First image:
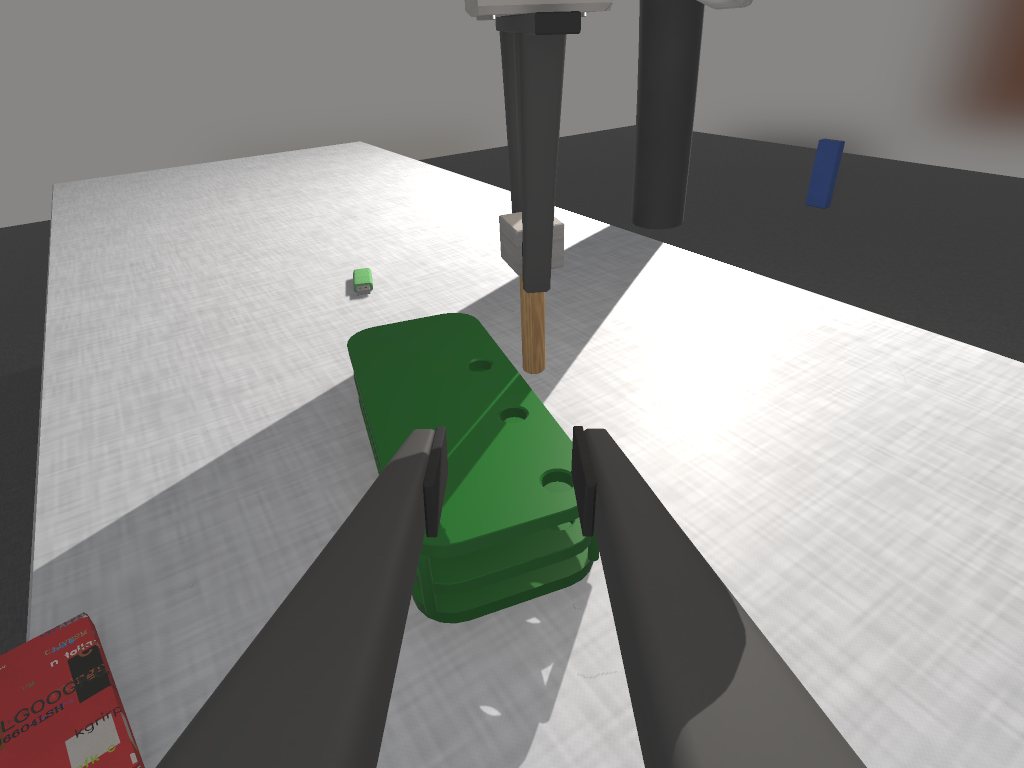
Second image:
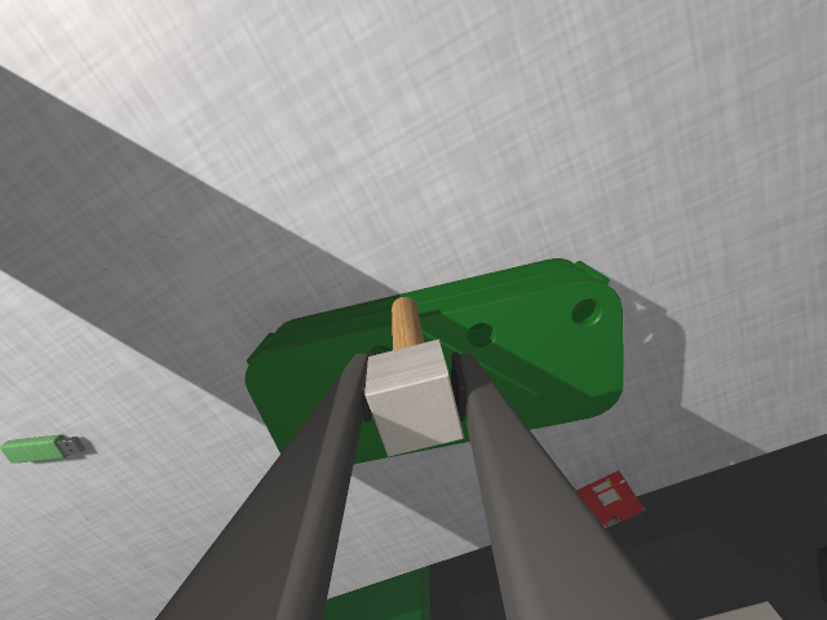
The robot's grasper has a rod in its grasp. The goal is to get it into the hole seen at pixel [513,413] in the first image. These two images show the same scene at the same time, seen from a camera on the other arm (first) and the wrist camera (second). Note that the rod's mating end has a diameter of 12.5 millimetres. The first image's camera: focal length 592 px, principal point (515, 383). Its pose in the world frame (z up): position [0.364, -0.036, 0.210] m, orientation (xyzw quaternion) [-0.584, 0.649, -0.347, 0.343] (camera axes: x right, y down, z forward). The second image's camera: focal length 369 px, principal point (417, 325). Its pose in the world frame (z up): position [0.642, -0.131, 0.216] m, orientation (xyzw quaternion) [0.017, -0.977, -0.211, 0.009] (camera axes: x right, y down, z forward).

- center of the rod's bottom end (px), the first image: (534, 368)
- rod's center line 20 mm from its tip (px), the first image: (533, 337)
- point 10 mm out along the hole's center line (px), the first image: (512, 396)
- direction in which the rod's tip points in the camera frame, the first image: [0.04, 0.82, 0.58]
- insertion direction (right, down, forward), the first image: [0.04, 0.85, 0.52]
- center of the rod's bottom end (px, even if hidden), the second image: (404, 308)
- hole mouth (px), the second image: (481, 336)
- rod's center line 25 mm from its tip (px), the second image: (406, 330)
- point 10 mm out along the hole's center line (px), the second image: (485, 345)
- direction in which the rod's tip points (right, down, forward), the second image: [-0.07, -0.41, 0.91]
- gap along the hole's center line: 2 mm
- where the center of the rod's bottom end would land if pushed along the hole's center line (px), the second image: (404, 307)
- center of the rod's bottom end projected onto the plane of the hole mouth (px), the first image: (534, 371)

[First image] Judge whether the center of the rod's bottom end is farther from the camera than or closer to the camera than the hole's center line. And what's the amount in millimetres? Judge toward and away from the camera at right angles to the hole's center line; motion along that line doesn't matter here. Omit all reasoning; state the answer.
41 mm farther

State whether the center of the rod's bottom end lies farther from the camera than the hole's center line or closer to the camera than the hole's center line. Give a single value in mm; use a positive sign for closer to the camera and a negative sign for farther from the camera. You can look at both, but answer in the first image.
-41

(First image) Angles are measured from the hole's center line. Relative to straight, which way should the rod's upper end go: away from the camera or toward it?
Its upper end should go away from the camera.

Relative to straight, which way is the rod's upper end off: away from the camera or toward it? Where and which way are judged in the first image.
Its upper end is off toward the camera.

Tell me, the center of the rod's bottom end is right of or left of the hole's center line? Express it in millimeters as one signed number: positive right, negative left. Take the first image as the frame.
12

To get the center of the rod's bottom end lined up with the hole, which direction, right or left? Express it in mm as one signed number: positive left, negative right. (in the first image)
12

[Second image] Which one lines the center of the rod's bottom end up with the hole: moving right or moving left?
right

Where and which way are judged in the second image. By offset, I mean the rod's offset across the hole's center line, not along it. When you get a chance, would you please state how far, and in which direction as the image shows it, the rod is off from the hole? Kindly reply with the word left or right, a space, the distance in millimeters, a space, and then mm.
left 35 mm
